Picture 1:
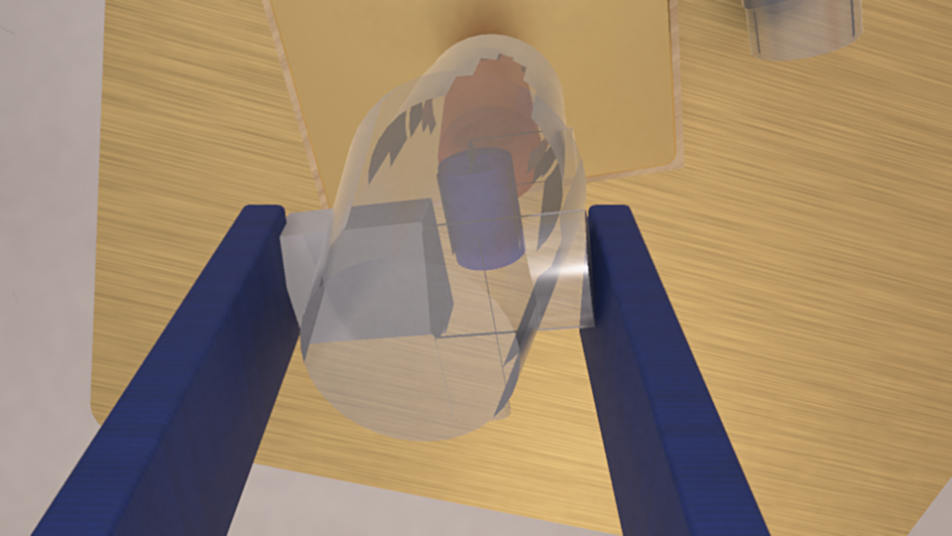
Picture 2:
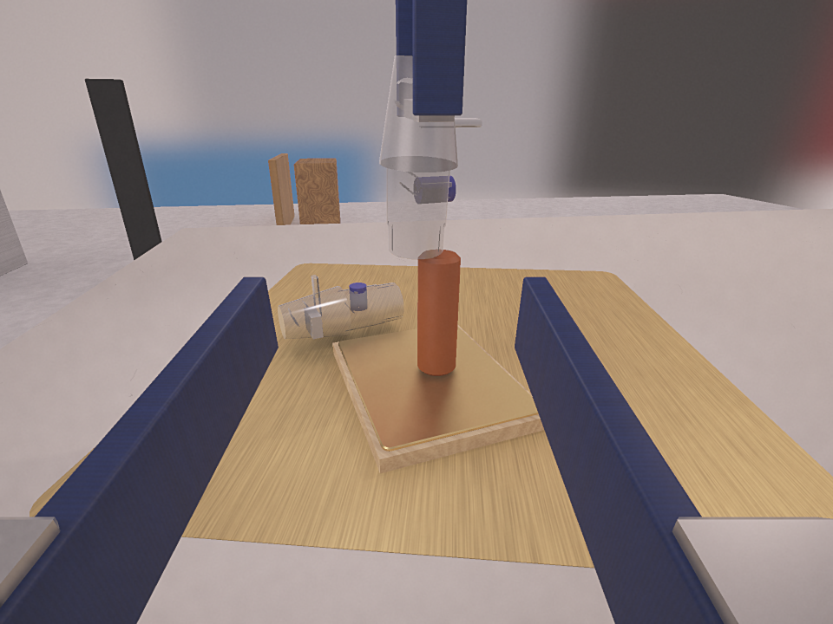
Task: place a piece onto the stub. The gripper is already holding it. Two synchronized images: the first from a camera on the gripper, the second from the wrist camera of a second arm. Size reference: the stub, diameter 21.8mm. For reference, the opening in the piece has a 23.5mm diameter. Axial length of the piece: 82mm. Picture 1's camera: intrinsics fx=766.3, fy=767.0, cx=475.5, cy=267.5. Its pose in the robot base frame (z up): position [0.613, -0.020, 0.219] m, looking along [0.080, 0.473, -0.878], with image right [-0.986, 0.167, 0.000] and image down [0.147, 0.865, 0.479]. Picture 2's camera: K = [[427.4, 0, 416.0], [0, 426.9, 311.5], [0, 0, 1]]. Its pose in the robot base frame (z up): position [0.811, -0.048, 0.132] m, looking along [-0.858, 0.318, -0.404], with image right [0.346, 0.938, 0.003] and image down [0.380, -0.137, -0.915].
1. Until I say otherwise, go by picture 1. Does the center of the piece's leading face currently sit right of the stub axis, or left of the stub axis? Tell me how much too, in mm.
Right, 1.0 mm
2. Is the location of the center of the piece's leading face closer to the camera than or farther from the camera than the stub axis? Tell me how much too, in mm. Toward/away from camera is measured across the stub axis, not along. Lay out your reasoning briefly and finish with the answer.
Picture 1: leading end at [492, 106], stub at [490, 160]
Picture 2: leading end at [415, 248], stub at [439, 254]
Let g be the gap along the axis, d the offset away from picture 1's camera, and s the offset to the right in picture 1
s ≈ 1.0 mm
In picture 1 it looks -10.3 mm out along the axis: 0.35 g + 0.94 d - 0.01 s = -10.3
In picture 2 it looks 2.3 mm out along the axis: 0.96 g + 0.08 d + 0.26 s = 2.3
Solving: g = 3.1 mm, d = -12.1 mm
So: Closer, 12.1 mm
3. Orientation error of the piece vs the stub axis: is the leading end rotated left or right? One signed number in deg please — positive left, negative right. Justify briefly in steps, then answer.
Leading end at [492, 106]
50 mm back along its center line: [455, 217]
If it were straight, that would be at [499, 215]
The difference has a component of 44.8 px left
At about 7.38 px/mm, that's 44.8 / 7.38 = 6.1 mm
Its rear end leans asin(6.1 / 50) = 7° that way, so its leading end points right
So: -7
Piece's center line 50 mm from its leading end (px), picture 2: [419, 141]
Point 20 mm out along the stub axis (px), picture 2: [440, 214]
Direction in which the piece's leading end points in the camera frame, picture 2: [-0.04, 0.86, 0.51]
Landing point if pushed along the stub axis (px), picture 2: [415, 255]
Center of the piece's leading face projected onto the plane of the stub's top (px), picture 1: [492, 101]
